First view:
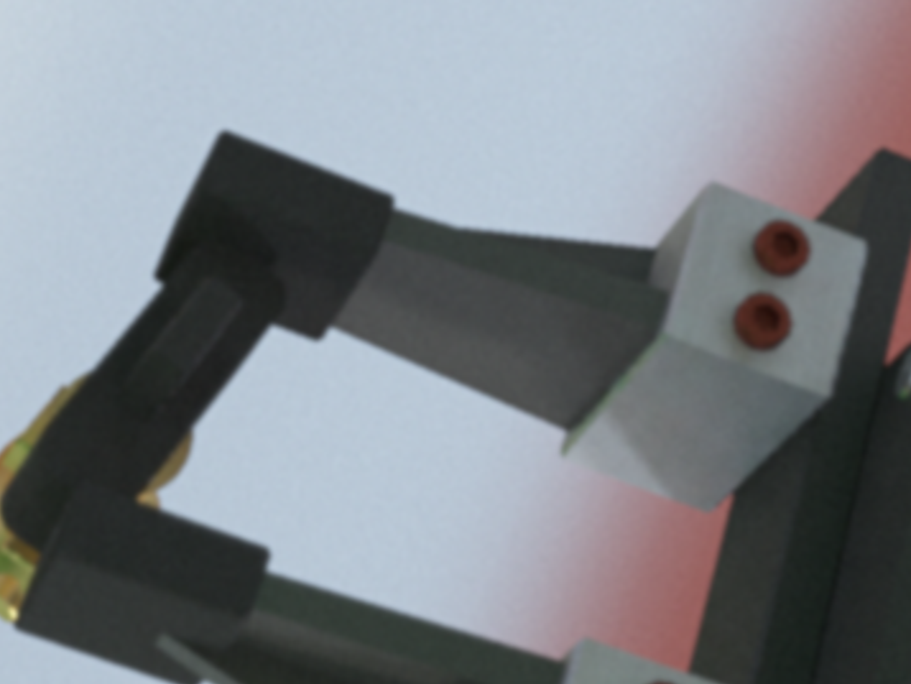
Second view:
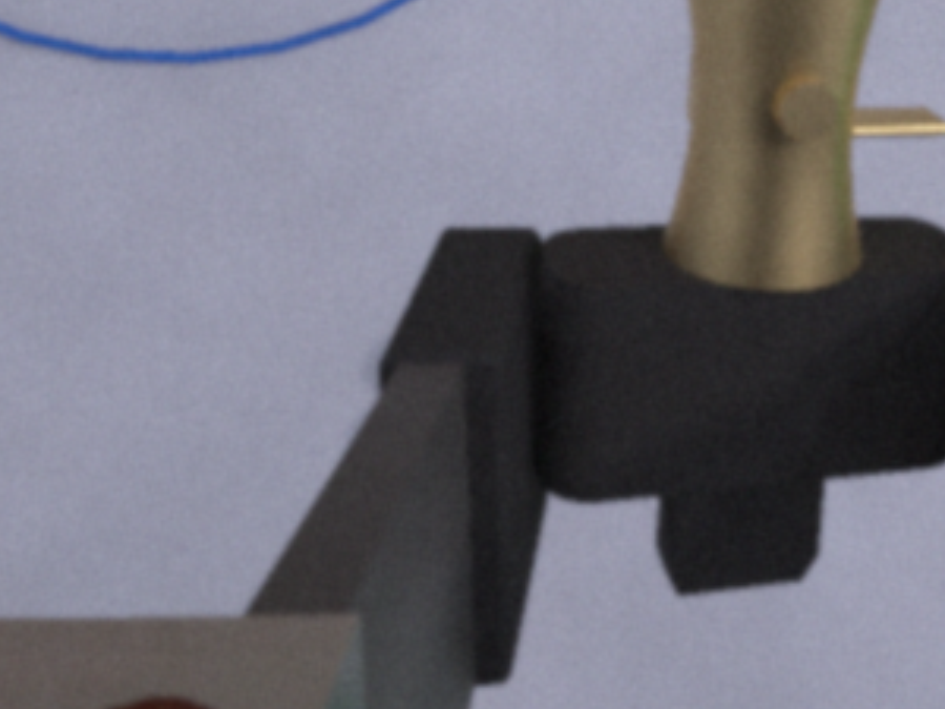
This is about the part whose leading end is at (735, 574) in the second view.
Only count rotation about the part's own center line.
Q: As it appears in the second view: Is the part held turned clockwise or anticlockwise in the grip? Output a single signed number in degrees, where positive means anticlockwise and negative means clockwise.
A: +16
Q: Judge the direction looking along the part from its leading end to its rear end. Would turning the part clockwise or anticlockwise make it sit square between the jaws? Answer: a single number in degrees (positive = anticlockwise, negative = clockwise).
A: +16
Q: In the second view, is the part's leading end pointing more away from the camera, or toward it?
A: Away
